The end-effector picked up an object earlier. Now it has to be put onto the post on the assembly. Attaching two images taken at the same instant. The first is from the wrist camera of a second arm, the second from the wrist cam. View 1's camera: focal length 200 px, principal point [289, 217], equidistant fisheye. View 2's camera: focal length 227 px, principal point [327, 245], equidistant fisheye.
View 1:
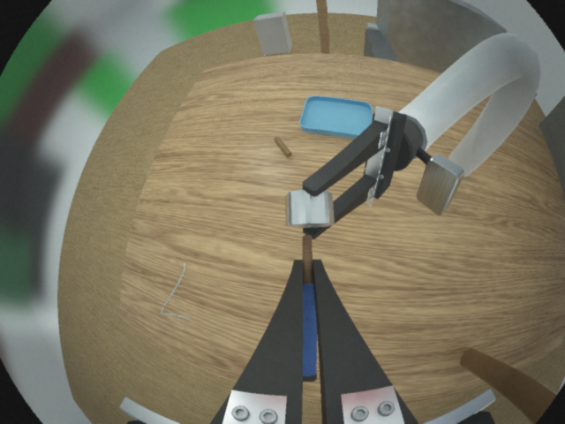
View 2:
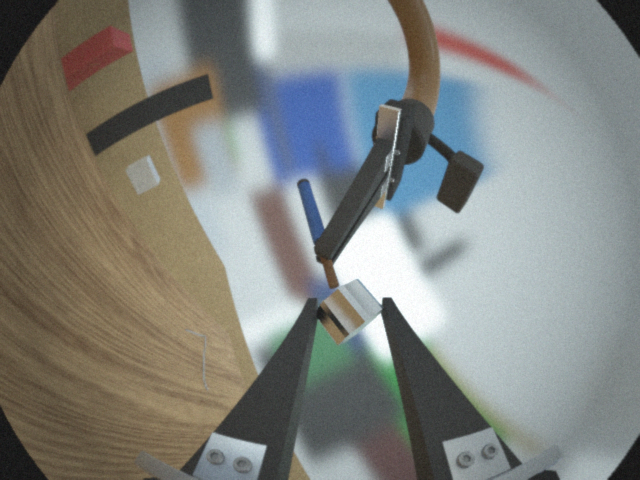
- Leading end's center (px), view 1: [309, 225]
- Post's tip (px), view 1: [306, 236]
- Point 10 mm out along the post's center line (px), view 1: [306, 224]
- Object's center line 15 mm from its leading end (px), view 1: [309, 205]
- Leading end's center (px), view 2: [338, 297]
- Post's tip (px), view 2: [334, 286]
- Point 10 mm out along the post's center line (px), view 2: [338, 301]
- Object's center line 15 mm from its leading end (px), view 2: [353, 316]
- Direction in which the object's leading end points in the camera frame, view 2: [-0.59, -0.68, 0.43]
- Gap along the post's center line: 9 mm
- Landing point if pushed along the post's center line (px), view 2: [334, 285]
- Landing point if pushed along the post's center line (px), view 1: [310, 236]
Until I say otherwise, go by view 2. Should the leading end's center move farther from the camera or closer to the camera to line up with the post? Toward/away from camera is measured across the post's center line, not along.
Farther
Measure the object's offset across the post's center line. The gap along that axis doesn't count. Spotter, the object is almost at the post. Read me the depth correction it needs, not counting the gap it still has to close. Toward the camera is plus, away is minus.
-2 mm
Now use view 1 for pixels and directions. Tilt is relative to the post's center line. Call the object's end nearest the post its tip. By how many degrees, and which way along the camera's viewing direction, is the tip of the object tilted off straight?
21° away from the camera
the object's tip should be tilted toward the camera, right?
yes
